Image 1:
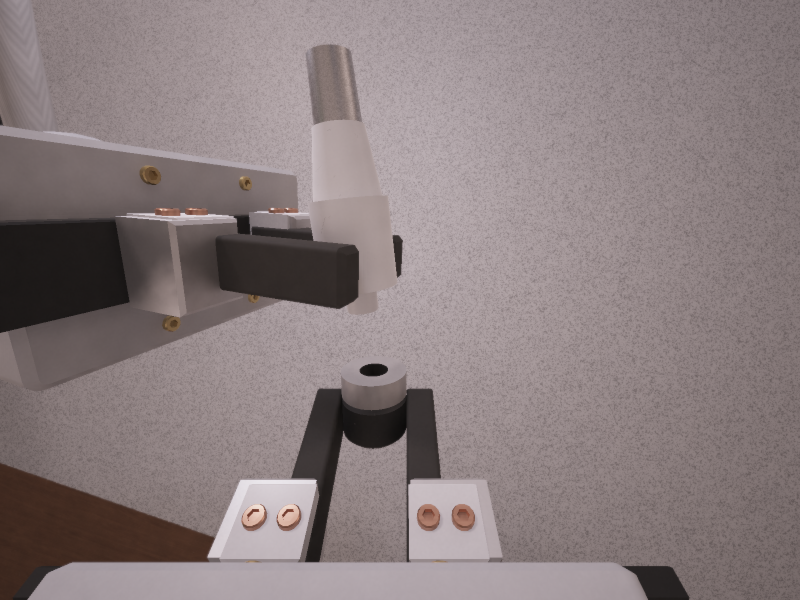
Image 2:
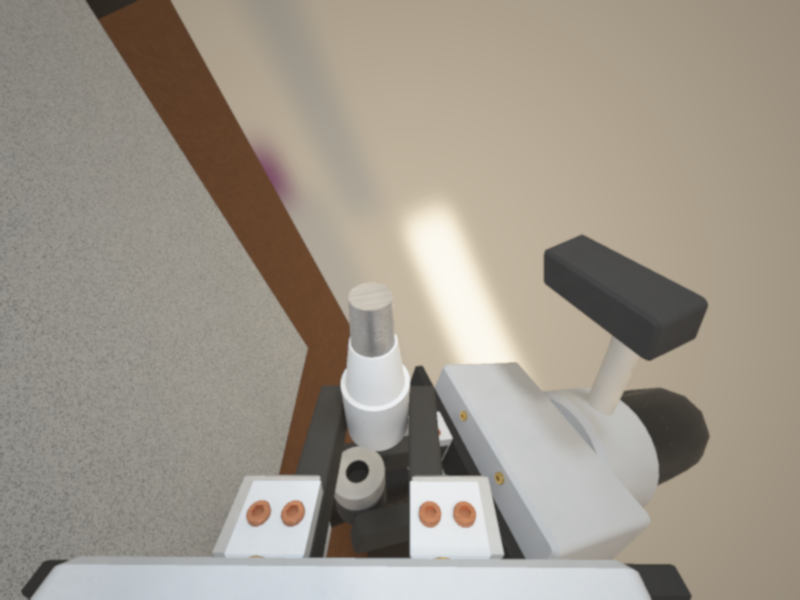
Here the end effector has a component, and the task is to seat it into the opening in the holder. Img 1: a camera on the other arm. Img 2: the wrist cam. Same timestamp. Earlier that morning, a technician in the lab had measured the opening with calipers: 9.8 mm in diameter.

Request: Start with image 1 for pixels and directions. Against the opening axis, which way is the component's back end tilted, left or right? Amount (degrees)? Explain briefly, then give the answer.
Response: Tip at (363, 310)
50 mm back along its center line: (338, 126)
If it were straight, that would be at (357, 124)
The difference has a component of 19.1 px left
At about 3.9 px/mm, that's 19.1 / 3.9 = 4.9 mm
Its back end leans asin(4.9 / 50) = 6° that way, so its tip points right
So: left, 6°
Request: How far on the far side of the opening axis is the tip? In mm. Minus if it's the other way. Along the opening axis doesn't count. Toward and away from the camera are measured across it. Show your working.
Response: Image 1: tip at (363, 310), opening at (373, 369)
Image 2: tip at (378, 432), opening at (357, 471)
Let g be the gap along the axis, d the offset away from image 1's camera, and s the offset to the right in image 1
s ≈ -2.8 mm
In image 1 it looks 17.3 mm out along the axis: 0.89 g + 0.45 d + 0.01 s = 17.3
In image 2 it looks 9.8 mm across the axis (right is positive): -0.98 d - 0.19 s = 9.8
Solving: g = 24.3 mm, d = -9.5 mm
So: -9.5
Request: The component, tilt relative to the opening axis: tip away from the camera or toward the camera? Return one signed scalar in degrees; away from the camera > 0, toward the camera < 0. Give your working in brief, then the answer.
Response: If it were straight, the component would be seen about 73° from end-on
It's seen about 75° from end-on
Its back end leans 75 - 73 = 2° away from the camera, so its tip points toward the camera
So: -2
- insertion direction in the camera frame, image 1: [0.00, 0.97, 0.25]
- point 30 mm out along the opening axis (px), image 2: (350, 426)
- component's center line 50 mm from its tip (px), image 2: (373, 340)
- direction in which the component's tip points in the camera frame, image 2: [-0.02, 0.78, 0.63]
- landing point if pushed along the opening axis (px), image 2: (381, 467)
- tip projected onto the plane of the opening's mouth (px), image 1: (365, 384)
